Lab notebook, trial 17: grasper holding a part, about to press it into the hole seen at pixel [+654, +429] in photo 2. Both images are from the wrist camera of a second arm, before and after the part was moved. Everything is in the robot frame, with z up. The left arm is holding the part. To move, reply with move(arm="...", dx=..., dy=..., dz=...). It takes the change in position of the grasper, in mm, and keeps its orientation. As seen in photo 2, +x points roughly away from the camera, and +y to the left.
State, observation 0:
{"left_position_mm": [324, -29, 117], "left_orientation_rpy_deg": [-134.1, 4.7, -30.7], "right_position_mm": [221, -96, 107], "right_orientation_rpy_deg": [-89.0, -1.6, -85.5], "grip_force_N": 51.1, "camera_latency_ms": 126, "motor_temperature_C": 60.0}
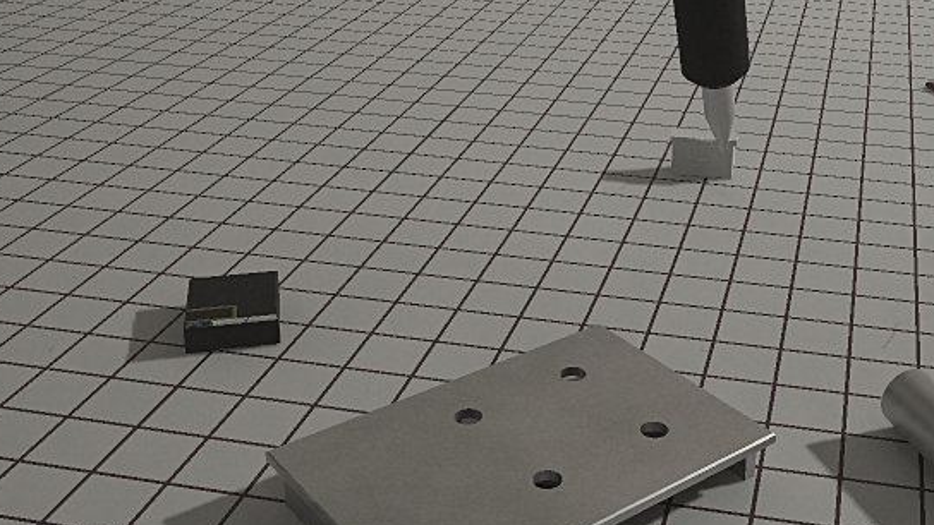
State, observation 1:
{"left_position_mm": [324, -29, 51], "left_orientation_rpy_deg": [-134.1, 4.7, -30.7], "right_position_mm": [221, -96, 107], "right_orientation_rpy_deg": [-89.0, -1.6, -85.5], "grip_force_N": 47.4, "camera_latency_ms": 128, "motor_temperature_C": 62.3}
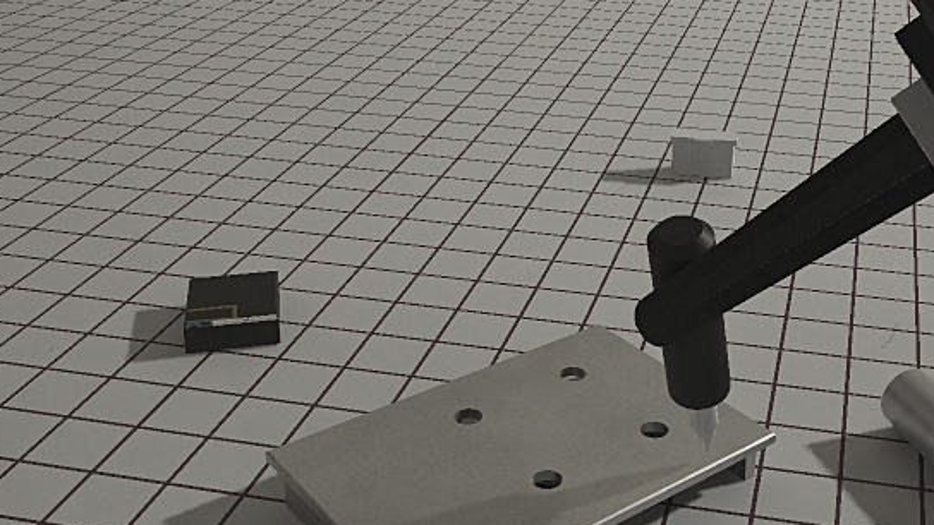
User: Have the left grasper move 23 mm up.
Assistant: move(arm="left", dx=0, dy=0, dz=23)

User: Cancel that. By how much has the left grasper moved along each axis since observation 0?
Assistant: [0, 0, -66]

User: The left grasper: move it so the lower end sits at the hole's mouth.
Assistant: move(arm="left", dx=10, dy=12, dz=-2)

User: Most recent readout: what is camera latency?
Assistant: 128 ms
